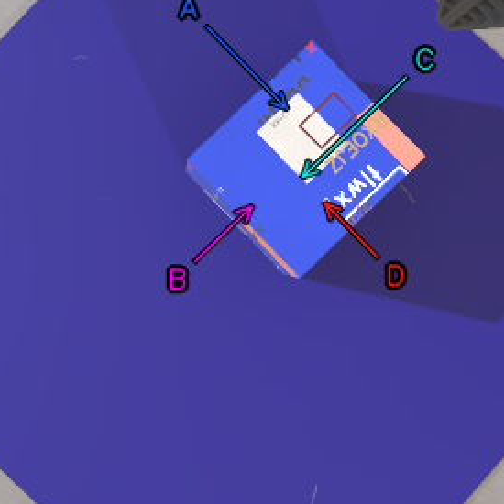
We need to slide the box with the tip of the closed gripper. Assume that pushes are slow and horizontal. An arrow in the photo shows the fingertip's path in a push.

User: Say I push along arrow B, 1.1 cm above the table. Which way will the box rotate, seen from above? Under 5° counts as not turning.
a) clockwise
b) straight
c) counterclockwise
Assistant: b
